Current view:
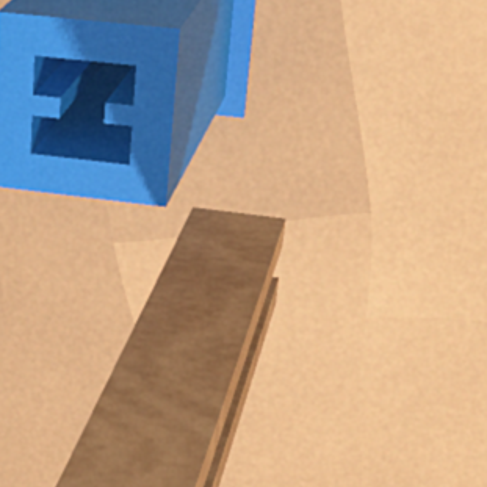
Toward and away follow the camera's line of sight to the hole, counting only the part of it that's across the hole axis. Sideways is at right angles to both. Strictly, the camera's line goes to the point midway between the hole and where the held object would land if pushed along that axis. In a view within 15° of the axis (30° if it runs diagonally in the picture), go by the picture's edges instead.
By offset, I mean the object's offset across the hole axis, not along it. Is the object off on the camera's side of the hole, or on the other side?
the other side
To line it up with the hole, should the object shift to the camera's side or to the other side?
the camera's side
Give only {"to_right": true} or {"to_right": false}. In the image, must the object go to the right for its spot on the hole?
{"to_right": false}
